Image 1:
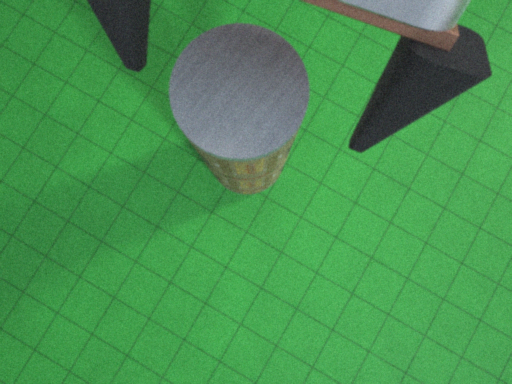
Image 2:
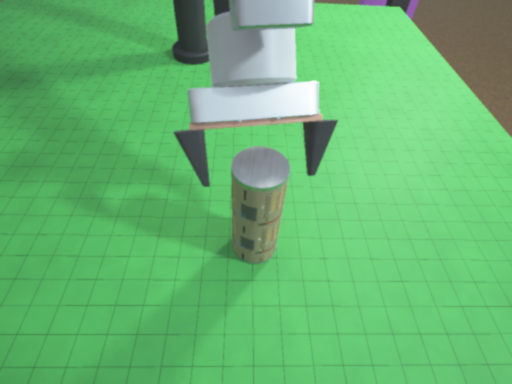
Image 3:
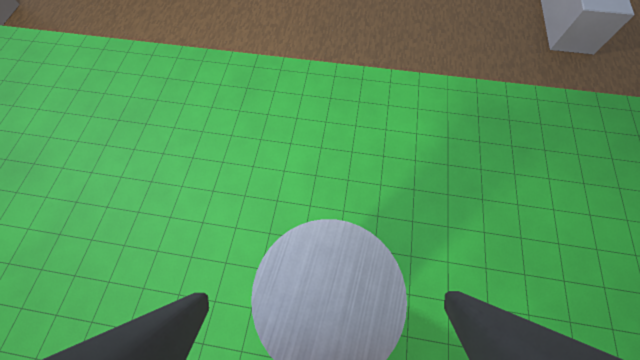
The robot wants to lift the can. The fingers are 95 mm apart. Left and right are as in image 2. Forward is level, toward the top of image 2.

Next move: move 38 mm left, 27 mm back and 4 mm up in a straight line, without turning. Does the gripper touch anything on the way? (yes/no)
yes
